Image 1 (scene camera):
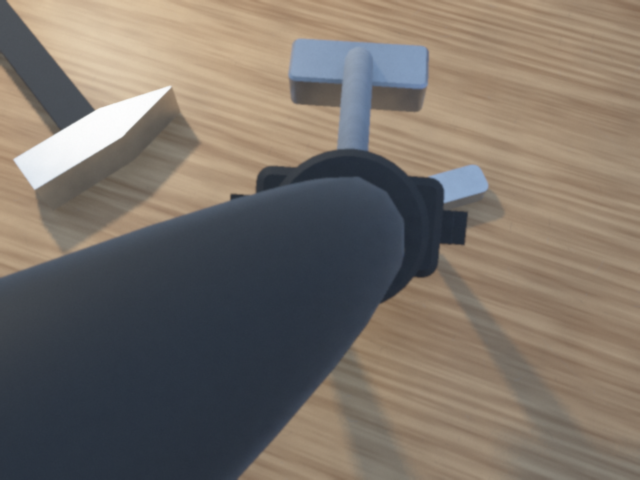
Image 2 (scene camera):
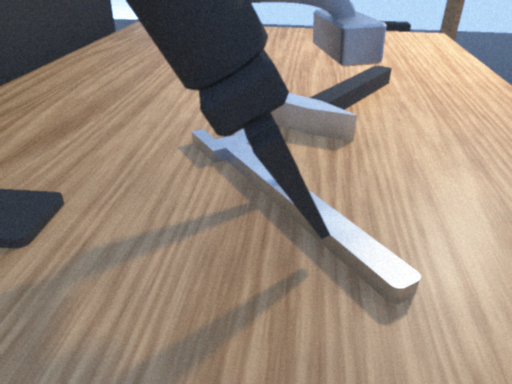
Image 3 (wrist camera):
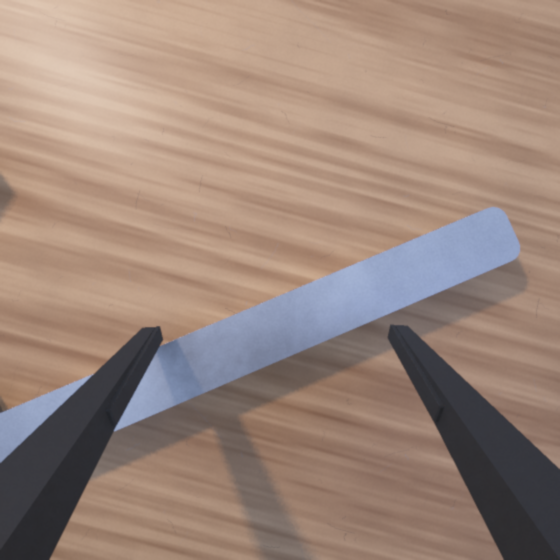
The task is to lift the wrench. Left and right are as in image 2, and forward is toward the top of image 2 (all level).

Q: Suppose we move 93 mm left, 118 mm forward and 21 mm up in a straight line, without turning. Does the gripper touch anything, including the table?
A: No.
